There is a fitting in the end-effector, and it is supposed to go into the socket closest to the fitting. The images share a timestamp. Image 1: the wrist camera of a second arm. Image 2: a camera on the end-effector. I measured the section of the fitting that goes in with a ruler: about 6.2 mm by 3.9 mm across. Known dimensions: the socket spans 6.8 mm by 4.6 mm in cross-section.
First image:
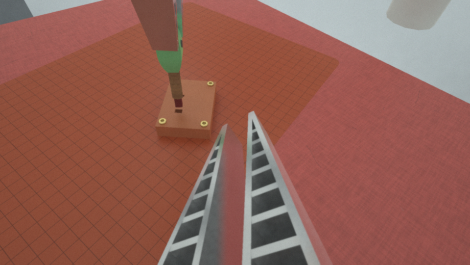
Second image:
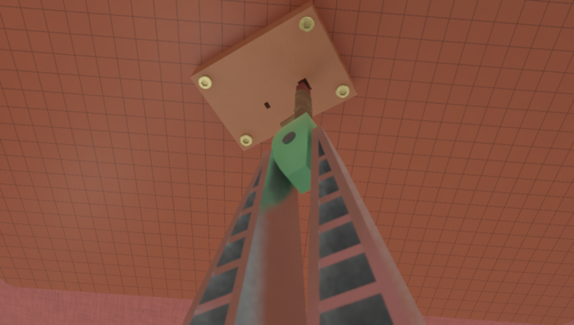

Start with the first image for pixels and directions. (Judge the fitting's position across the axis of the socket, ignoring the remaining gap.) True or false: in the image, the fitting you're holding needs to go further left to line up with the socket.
True
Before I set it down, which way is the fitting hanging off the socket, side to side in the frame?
Right
